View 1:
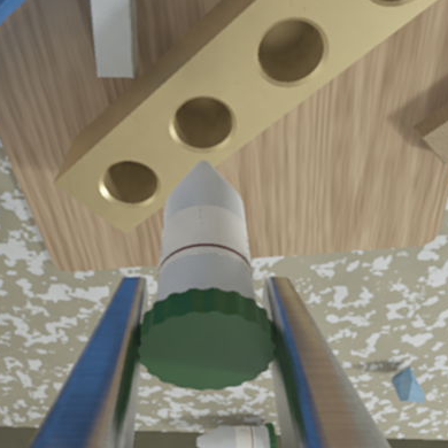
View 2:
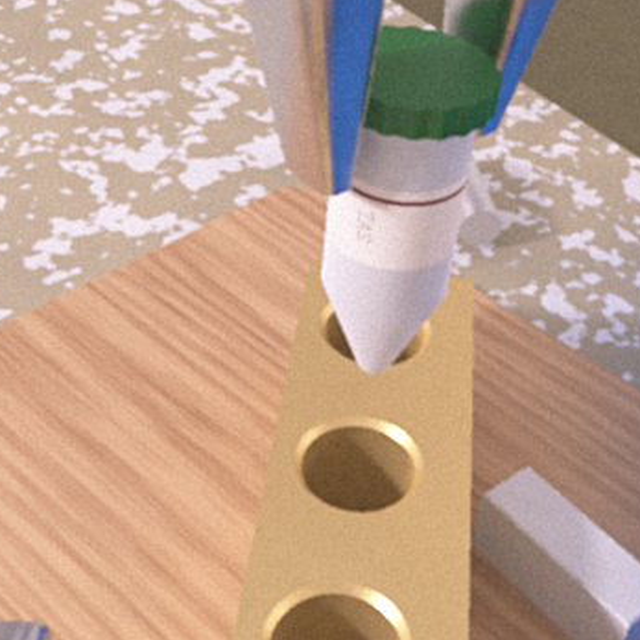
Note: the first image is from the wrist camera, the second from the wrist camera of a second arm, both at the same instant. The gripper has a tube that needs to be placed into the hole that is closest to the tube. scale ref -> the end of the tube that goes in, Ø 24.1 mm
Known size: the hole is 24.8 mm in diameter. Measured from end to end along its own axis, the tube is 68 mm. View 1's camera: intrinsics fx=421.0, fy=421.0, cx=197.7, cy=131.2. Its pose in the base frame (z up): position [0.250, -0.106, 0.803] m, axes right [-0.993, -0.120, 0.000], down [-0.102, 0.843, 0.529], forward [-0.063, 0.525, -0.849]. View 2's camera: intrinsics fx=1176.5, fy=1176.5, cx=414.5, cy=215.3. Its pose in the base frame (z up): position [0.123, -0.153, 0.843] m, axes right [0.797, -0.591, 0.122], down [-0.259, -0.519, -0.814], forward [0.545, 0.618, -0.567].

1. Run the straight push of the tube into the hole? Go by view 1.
Yes. It's lined up and straight, so push it straight in.
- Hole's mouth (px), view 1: (202, 125)
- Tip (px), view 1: (203, 167)
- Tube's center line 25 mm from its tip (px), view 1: (204, 216)
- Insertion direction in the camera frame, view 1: [0.00, -0.53, 0.85]
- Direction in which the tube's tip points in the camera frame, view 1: [0.00, -0.53, 0.85]
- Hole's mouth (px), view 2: (359, 462)
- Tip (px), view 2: (373, 363)
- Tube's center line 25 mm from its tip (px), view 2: (387, 265)
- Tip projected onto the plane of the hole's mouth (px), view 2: (359, 462)
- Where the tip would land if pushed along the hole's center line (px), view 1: (202, 125)
